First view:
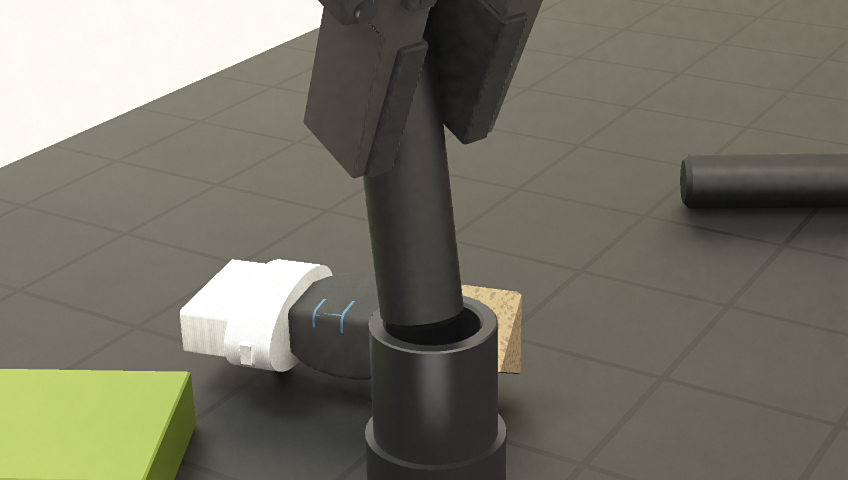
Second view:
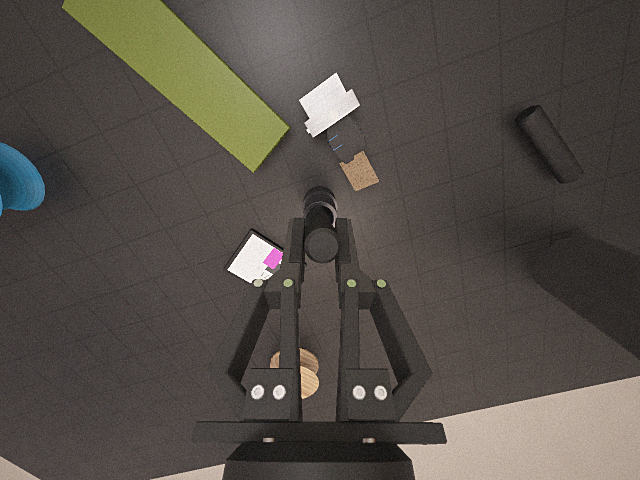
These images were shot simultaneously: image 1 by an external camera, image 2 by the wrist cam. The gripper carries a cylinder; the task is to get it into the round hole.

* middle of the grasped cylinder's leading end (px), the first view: (422, 319)
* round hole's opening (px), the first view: (433, 320)
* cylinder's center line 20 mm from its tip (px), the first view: (413, 236)
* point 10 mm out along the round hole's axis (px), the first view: (432, 282)
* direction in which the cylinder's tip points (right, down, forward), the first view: [0.11, 0.96, 0.27]
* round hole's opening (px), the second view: (320, 218)
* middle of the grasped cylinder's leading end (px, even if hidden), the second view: (316, 219)
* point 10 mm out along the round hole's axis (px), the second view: (320, 222)
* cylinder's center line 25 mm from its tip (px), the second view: (318, 224)
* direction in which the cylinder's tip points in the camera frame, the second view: [-0.05, -0.25, 0.97]
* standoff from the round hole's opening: 2 mm
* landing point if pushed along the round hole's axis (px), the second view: (316, 218)
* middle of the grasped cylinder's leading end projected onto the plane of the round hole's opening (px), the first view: (423, 325)
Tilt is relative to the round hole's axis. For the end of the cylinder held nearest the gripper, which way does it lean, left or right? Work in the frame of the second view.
right
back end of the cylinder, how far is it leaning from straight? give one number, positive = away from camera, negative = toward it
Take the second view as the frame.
-10°
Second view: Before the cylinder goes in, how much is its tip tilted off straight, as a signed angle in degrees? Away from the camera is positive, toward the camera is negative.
+10°
